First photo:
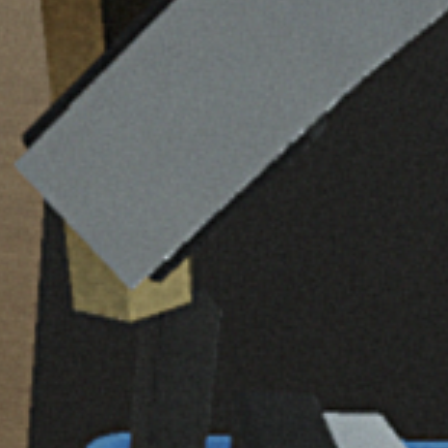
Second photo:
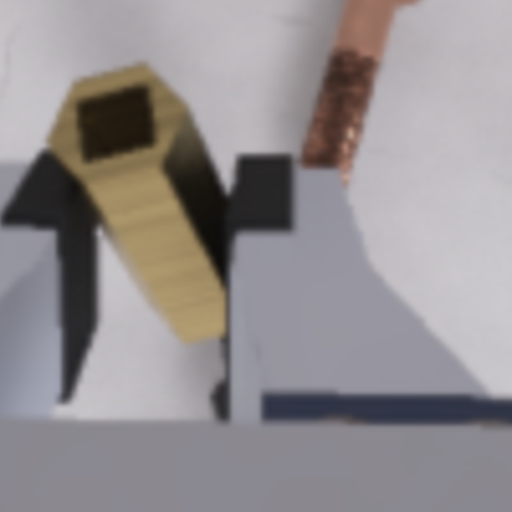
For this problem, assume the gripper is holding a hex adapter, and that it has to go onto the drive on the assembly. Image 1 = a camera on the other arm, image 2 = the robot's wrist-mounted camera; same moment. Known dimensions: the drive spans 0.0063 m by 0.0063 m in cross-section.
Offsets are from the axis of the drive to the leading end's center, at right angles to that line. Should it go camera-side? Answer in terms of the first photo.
No.
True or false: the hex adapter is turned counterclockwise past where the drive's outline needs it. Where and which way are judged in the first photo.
False
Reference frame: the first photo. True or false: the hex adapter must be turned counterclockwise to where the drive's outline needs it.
True
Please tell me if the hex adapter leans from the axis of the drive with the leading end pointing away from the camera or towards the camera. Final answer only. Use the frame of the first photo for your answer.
away
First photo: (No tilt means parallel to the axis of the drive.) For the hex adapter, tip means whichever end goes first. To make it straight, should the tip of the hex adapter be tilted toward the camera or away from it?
The tip should be tilted 10° toward the camera.
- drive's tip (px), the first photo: (181, 300)
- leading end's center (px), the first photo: (134, 291)
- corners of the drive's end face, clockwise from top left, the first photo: (141, 290), (202, 288), (222, 310), (160, 311)
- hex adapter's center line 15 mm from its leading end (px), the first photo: (120, 147)
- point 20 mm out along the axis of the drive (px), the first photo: (201, 98)
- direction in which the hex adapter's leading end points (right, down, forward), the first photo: [0.12, 0.82, 0.56]
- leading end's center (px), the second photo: (207, 291)
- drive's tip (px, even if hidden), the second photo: (258, 331)
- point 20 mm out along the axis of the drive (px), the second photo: (254, 265)
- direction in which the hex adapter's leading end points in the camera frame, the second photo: [0.19, 0.45, 0.87]
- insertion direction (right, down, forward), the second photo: [0.00, 0.34, 0.94]
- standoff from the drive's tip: 0.0020 m
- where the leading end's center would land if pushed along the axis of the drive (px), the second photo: (207, 297)
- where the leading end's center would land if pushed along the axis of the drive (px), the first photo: (132, 311)
